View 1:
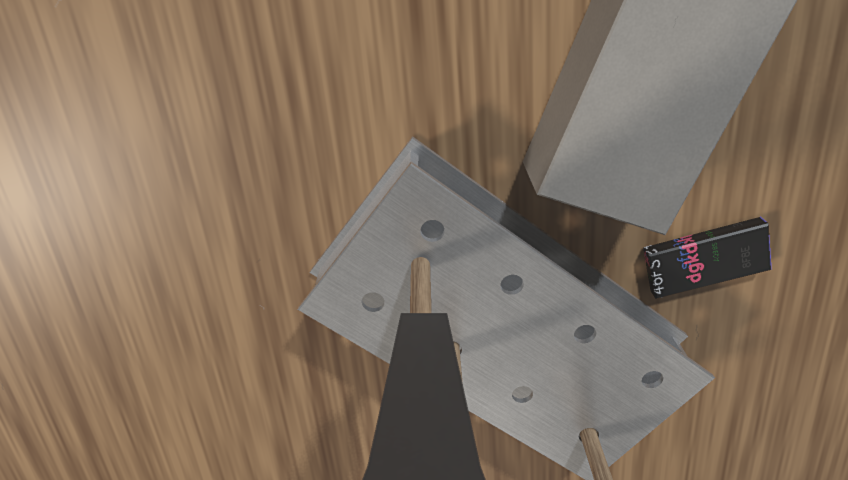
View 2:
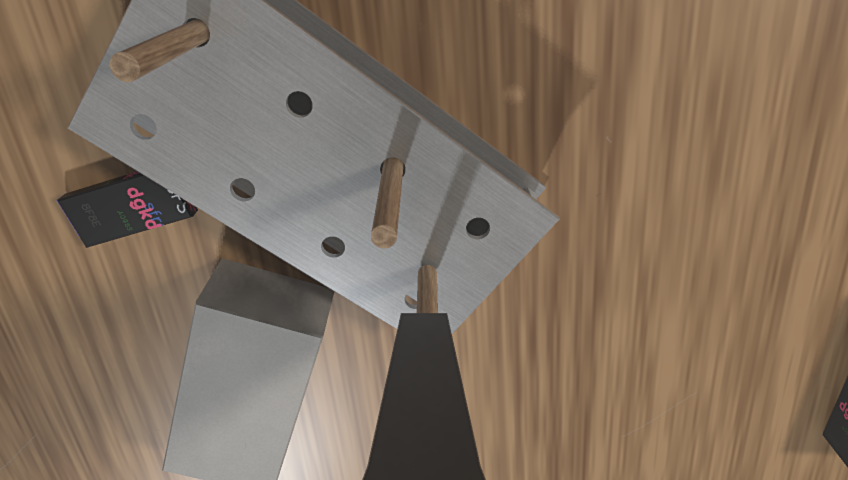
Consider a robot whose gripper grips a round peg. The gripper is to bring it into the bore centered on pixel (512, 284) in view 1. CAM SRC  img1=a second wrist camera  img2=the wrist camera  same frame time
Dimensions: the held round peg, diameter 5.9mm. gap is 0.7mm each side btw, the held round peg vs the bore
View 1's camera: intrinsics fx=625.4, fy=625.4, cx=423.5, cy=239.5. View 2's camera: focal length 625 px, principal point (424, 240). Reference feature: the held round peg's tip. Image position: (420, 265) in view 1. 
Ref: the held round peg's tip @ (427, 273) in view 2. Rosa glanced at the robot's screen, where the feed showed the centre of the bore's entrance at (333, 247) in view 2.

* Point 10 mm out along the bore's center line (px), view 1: (516, 301)
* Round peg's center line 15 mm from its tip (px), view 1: (420, 292)
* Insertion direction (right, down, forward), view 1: [0.00, -0.44, 0.90]
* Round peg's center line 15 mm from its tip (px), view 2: (427, 298)
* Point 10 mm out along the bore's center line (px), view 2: (328, 263)
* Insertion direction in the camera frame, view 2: [0.00, -0.45, 0.89]
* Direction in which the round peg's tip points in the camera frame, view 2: [0.01, -0.43, 0.90]
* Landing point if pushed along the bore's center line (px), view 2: (427, 270)
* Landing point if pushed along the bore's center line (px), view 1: (420, 262)
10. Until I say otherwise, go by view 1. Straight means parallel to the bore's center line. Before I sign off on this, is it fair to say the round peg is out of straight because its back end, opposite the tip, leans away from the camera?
Yes
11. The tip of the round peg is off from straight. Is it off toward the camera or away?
toward
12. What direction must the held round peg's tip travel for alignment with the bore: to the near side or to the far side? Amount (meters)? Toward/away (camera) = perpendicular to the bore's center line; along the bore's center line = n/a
0.0120 m to the far side
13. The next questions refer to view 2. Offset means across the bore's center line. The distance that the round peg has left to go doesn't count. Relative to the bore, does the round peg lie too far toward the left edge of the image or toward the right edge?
It lies too far toward the right edge.
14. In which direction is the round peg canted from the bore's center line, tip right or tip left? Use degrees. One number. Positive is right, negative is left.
0
